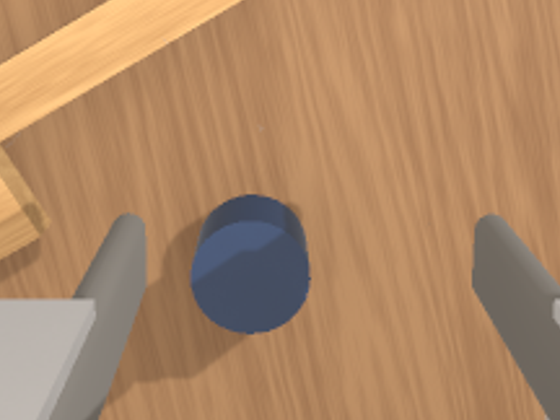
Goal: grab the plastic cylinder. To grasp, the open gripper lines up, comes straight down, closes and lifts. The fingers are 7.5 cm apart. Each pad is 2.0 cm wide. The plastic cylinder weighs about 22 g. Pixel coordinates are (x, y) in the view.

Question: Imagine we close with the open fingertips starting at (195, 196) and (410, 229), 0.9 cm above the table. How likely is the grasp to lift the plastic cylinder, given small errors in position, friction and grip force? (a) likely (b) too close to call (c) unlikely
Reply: c
